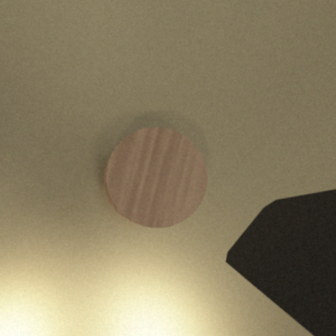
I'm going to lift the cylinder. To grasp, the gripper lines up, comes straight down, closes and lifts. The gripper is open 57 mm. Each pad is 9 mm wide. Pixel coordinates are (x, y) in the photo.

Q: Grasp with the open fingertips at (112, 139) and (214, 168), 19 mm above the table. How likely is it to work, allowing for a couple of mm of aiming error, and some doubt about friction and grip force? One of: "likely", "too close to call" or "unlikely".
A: likely
